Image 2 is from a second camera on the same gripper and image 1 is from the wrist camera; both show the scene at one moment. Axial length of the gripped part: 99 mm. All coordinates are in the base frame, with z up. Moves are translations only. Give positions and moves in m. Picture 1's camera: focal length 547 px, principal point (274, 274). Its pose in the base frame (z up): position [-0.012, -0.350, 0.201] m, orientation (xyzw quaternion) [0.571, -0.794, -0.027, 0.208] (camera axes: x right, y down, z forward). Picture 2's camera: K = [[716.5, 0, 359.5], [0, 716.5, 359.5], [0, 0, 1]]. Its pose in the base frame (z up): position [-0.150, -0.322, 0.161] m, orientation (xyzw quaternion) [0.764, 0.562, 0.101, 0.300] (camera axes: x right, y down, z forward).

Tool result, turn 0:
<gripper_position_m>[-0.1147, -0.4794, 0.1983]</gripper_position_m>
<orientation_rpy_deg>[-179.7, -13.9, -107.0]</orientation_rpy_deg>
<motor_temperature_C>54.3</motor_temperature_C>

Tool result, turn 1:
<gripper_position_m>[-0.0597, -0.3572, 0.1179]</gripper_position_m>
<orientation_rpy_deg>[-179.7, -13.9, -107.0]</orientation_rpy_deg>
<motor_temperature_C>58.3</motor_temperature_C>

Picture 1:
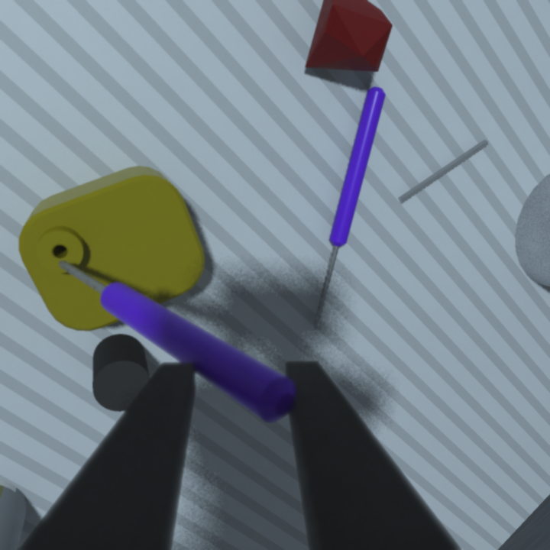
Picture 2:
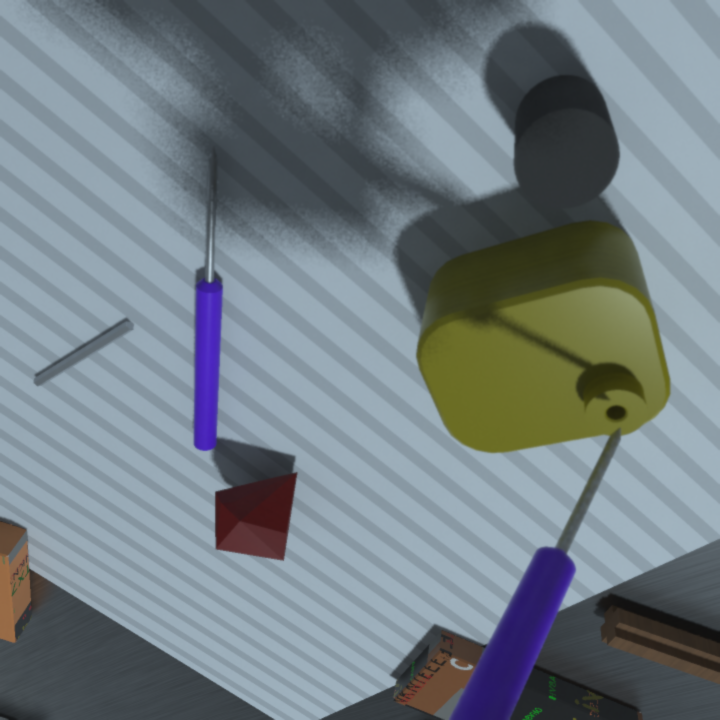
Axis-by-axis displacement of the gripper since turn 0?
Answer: [0.0550, 0.1222, -0.0804]
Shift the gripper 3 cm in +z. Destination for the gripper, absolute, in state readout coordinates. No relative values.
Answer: [-0.0597, -0.3572, 0.1479]
